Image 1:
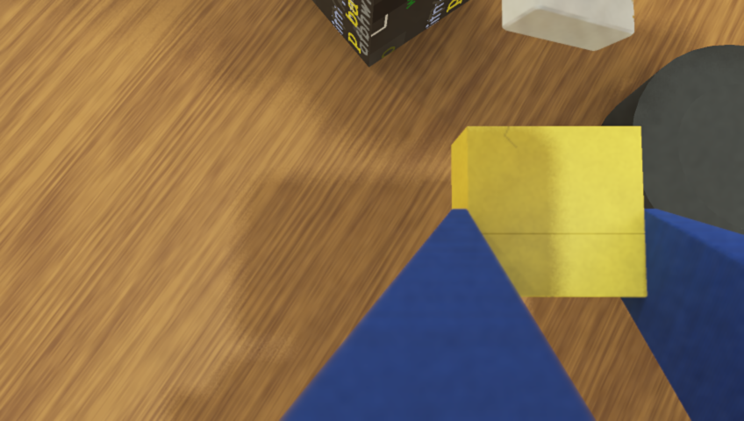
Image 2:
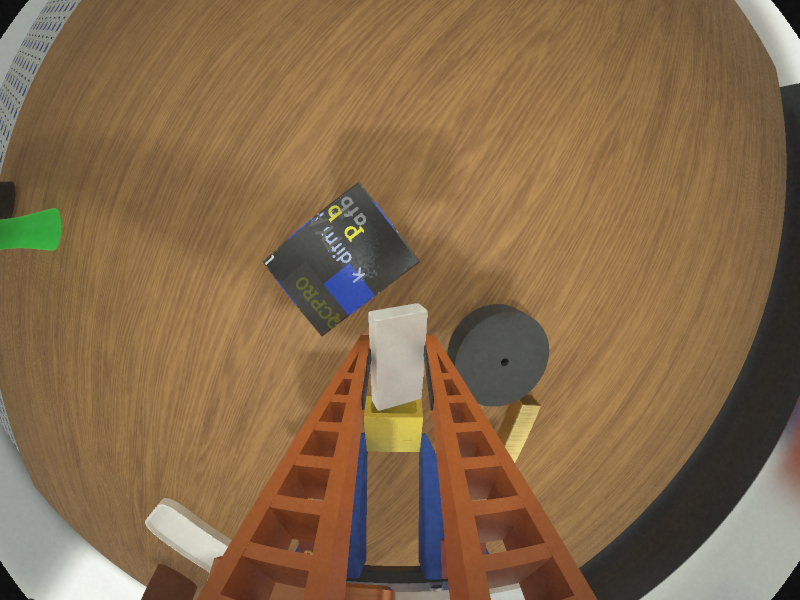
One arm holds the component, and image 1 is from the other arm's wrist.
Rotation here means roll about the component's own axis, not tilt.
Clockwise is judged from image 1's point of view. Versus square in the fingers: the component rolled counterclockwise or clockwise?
Clockwise
